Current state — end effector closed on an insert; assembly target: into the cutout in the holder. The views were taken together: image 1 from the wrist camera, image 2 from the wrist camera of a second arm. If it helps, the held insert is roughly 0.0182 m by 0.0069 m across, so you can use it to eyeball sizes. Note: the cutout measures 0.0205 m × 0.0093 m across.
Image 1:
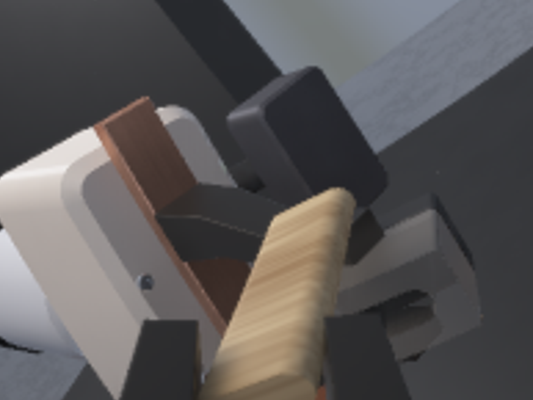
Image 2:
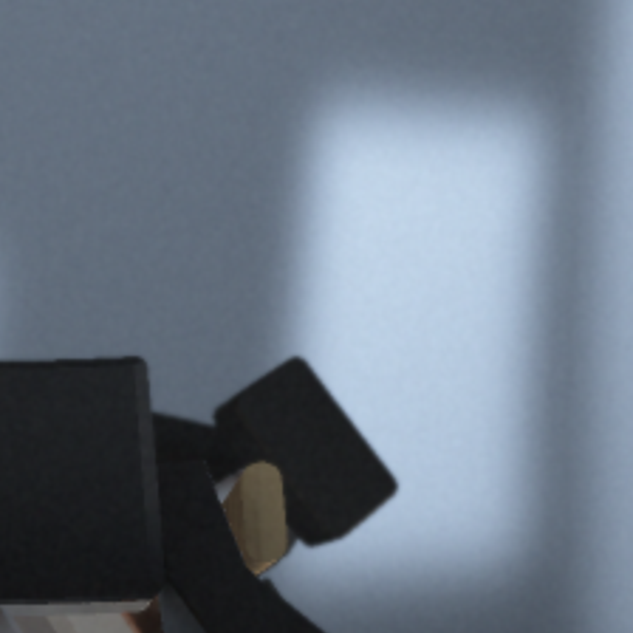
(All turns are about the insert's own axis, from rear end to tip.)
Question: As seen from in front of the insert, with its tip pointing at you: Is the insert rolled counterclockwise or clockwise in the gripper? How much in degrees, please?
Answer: 30° clockwise
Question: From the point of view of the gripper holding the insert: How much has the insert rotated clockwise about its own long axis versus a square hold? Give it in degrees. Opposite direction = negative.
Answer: -30
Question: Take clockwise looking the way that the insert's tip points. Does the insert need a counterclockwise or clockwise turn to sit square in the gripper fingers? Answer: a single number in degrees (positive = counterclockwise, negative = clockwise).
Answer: -30
